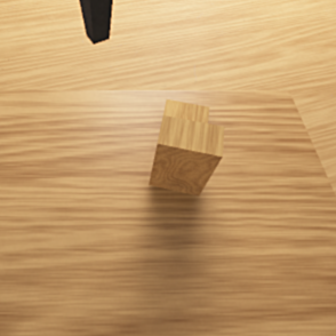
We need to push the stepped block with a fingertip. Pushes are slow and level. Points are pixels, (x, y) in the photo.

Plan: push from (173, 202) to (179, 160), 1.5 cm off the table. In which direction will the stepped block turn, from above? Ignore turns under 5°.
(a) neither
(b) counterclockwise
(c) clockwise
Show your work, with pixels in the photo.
In the photo, it goes mostly up.
The center of mass is at (182, 151). Projected to the push's height, it's at (180, 158).
The push's line passes through the center of mass.
Pushing up, through the center of mass, slides it with almost no turn.
Answer: a
